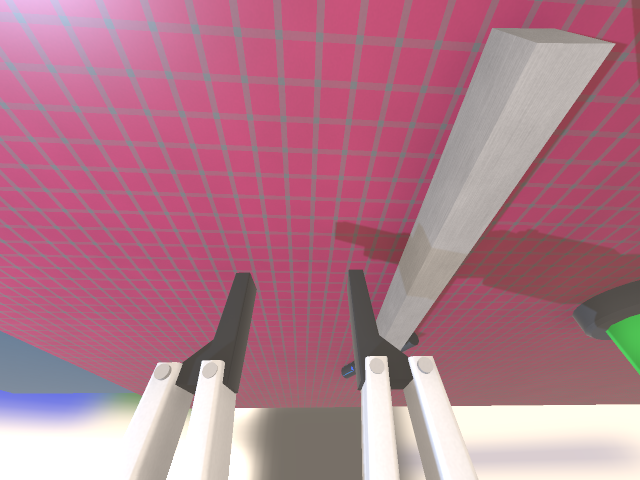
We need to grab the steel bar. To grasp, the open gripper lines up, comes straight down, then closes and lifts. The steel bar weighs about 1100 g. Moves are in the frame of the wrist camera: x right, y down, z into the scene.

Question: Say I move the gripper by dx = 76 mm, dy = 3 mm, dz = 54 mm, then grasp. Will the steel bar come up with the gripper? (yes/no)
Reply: yes

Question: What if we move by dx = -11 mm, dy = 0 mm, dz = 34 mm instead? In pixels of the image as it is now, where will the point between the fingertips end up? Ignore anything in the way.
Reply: [285, 270]

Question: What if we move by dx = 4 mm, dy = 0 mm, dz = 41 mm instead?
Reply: [313, 269]

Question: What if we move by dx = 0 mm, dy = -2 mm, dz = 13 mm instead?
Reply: [302, 271]

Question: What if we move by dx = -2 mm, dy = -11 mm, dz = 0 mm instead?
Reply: [296, 255]

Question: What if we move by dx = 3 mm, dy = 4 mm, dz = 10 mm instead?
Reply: [307, 285]

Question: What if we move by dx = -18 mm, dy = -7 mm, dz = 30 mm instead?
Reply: [272, 259]

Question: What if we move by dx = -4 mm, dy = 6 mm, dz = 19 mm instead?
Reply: [295, 285]
